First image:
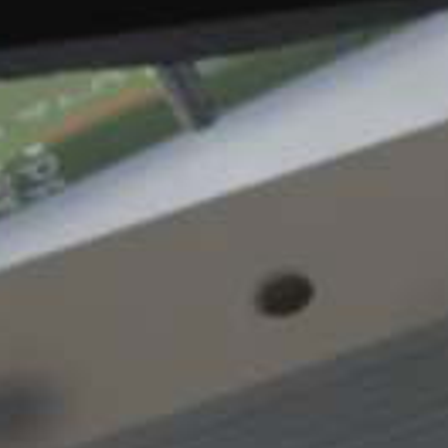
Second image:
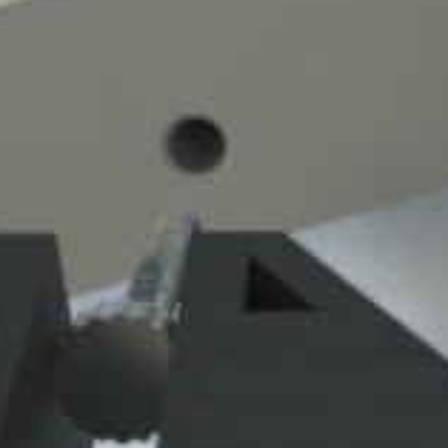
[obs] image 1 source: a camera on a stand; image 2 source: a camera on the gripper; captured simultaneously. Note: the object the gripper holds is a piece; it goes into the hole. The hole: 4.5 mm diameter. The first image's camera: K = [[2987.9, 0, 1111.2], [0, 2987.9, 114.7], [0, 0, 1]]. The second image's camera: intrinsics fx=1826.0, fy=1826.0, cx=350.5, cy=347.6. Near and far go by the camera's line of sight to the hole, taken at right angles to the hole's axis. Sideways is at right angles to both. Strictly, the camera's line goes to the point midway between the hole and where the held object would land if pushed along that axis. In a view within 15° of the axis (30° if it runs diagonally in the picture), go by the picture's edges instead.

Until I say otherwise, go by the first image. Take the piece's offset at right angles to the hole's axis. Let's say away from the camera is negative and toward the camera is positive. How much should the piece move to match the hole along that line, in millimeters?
-1.4 mm
